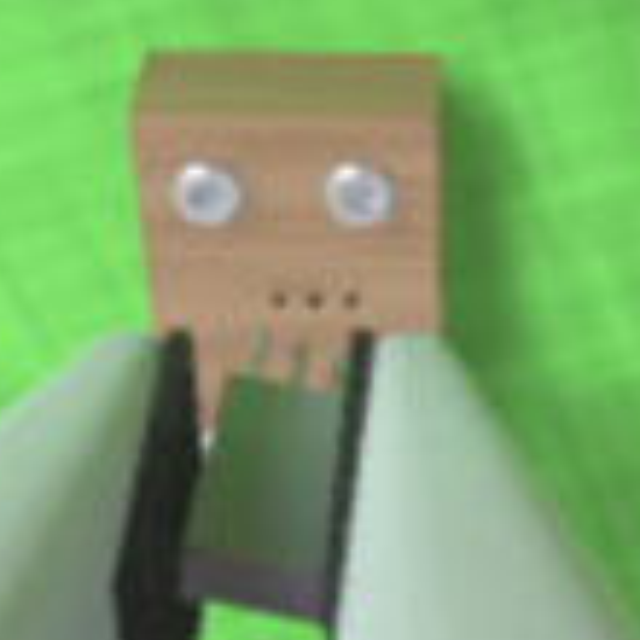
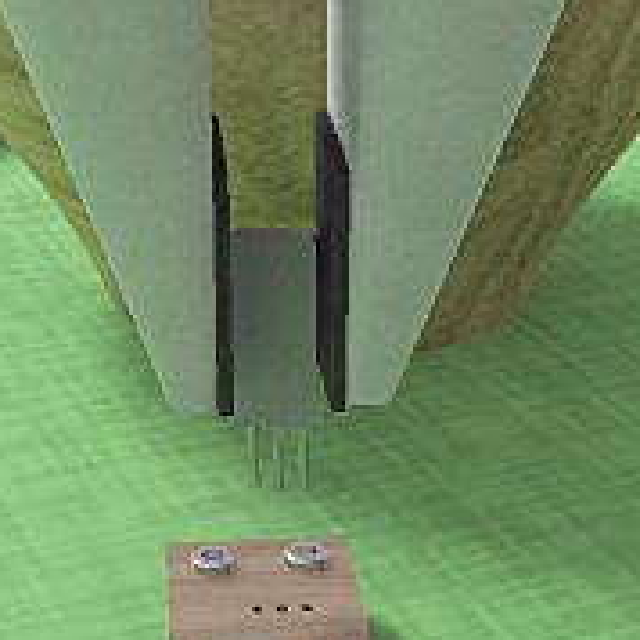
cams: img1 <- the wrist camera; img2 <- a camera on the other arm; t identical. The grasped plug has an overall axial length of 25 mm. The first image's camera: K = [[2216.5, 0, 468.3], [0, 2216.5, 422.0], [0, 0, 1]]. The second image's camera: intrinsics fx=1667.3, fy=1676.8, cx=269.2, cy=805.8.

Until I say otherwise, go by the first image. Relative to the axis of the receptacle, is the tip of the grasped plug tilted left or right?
right

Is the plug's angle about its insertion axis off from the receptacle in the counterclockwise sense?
No.

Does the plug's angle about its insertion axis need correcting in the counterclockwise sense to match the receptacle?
Yes.

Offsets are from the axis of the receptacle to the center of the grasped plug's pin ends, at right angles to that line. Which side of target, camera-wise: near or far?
Near.

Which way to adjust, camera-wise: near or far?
Far.

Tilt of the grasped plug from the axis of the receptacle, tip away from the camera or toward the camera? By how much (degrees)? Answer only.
4° away

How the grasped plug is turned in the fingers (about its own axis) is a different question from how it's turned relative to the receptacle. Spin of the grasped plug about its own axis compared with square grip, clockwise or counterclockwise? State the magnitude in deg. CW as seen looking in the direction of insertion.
14° clockwise
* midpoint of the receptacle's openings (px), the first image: (317, 302)
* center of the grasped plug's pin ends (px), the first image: (302, 346)
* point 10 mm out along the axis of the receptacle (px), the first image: (305, 389)
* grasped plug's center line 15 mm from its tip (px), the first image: (276, 481)
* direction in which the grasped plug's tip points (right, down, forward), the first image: [0.04, -0.55, 0.83]
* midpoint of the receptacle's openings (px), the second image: (282, 608)
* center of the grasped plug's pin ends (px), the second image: (279, 489)
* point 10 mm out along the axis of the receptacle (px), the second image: (282, 522)
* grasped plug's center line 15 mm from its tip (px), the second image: (275, 343)
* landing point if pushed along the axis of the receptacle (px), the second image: (280, 586)
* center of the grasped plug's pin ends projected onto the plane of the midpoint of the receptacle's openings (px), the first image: (315, 248)
